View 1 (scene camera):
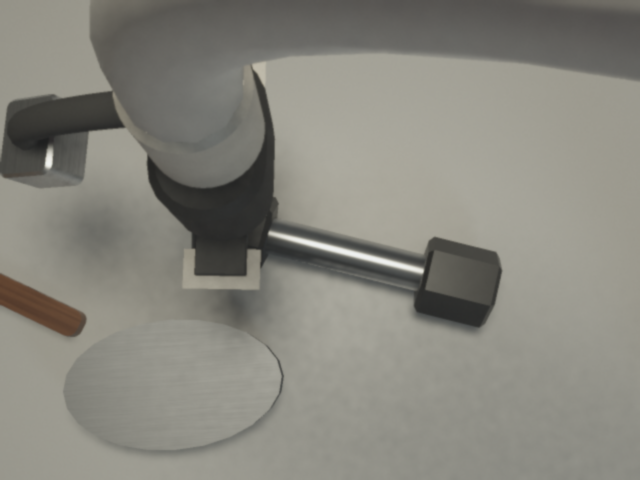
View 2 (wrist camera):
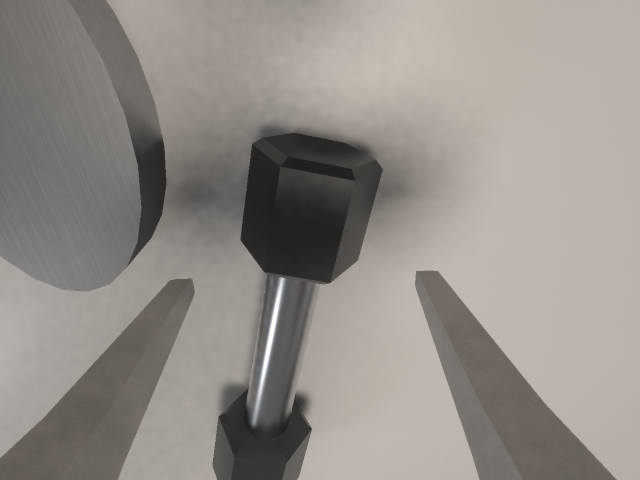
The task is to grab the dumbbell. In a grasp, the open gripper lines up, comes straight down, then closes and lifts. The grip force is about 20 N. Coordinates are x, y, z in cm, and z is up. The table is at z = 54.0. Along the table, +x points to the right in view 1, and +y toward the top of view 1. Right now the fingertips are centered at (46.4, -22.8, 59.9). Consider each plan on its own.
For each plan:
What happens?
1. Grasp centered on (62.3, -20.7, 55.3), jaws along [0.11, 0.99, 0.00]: A finger hits the dumbbell on the way in.
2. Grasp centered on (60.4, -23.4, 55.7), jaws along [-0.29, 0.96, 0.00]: A finger hits the dumbbell on the way in.
